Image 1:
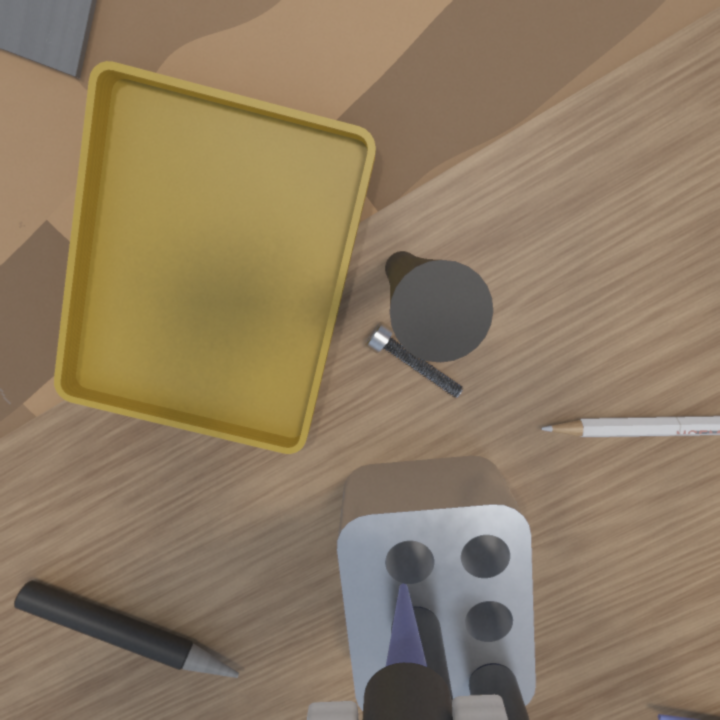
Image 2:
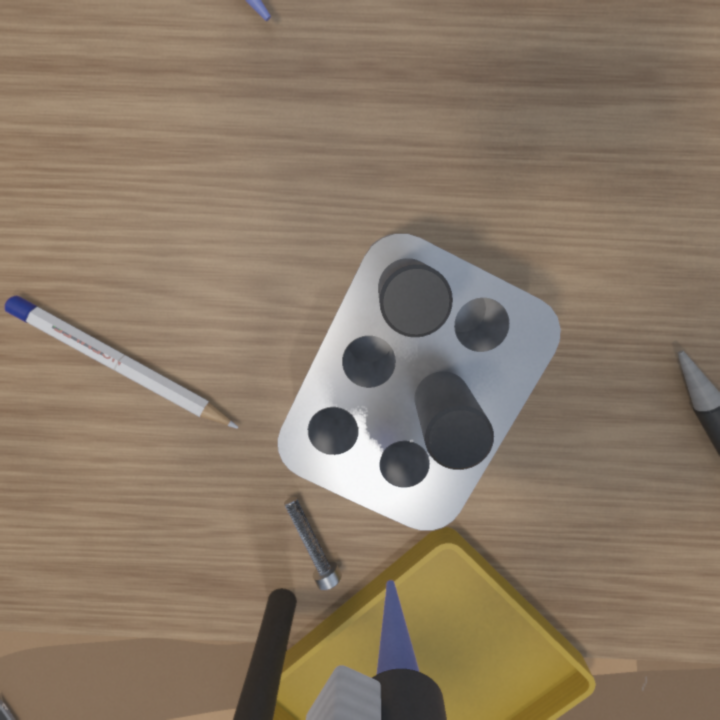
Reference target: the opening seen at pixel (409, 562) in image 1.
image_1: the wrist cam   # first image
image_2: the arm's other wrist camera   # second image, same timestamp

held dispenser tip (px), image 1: (403, 587)
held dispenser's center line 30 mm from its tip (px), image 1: (406, 675)
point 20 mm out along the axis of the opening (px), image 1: (414, 601)
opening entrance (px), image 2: (404, 464)
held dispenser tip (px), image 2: (390, 583)
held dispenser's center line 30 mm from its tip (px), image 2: (398, 677)
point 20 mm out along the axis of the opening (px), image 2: (408, 493)
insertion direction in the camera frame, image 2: [0.02, -0.23, 0.97]
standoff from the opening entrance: 37.3 mm
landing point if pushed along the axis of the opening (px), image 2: (386, 512)
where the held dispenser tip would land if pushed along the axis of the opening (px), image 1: (397, 515)
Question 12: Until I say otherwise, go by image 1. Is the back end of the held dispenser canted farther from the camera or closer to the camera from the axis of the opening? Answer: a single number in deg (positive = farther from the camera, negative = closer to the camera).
-1
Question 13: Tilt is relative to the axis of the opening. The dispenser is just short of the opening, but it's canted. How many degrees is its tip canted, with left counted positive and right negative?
-2°
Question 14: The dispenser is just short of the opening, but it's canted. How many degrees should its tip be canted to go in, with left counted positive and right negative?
+2°
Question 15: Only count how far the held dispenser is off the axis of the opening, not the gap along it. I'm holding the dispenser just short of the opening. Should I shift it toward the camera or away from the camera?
I should shift it away from the camera.
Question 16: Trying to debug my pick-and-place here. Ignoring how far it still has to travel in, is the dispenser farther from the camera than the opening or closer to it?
Closer
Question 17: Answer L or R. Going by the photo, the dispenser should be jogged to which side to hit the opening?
R
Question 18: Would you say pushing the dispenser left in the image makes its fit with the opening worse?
Yes
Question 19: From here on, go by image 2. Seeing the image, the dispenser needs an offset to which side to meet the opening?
The right
